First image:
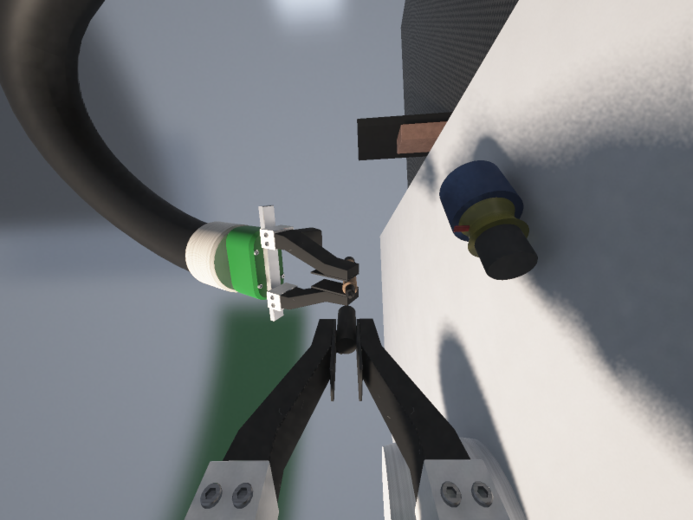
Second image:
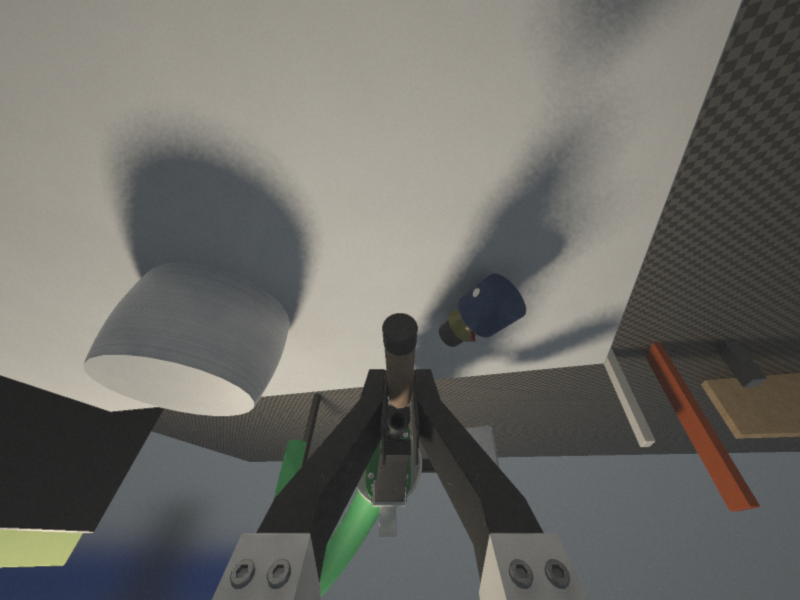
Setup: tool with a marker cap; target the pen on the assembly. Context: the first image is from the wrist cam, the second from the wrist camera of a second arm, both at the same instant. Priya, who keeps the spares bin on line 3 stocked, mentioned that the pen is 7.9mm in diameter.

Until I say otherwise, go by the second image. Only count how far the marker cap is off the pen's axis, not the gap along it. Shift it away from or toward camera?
Away
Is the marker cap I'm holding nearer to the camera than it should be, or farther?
It's nearer than it should be.
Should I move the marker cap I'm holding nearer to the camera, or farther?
I should move it farther.
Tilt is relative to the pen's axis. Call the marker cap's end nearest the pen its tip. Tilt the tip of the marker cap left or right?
Left
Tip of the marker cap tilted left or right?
Right
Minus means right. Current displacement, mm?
1.2 mm
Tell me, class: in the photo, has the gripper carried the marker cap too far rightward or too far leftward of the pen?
It has carried it too far leftward.
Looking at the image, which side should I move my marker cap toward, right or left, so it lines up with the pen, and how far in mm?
Right, 1.2 mm
